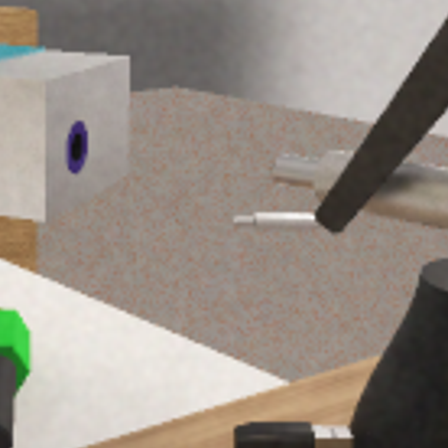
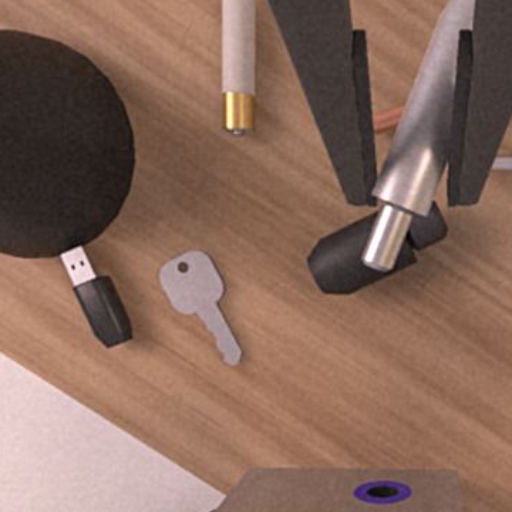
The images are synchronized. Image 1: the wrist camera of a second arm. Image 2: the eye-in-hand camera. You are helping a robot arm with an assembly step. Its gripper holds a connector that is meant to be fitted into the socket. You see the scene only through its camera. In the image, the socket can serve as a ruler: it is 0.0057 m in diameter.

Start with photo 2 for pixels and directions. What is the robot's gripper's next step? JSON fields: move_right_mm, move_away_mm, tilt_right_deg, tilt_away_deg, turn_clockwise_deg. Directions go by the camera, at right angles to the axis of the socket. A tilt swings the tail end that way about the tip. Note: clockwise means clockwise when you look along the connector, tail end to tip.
{"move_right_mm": 1.1, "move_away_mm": -0.1, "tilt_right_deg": -22, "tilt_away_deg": 4, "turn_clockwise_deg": 0}
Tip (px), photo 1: [278, 168]
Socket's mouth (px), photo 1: [77, 147]
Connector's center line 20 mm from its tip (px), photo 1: [374, 185]
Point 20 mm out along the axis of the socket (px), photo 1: [174, 158]
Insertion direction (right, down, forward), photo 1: [-0.93, -0.12, 0.35]
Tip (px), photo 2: [374, 267]
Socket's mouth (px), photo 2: [382, 492]
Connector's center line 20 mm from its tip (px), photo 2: [419, 153]
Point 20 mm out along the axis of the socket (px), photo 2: [382, 381]
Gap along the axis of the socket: 40 mm
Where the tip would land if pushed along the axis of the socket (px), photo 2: [376, 491]
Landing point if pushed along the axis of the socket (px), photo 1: [79, 146]
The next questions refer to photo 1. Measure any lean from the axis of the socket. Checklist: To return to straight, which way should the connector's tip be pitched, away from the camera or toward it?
The tip should be pitched 22° toward the camera.
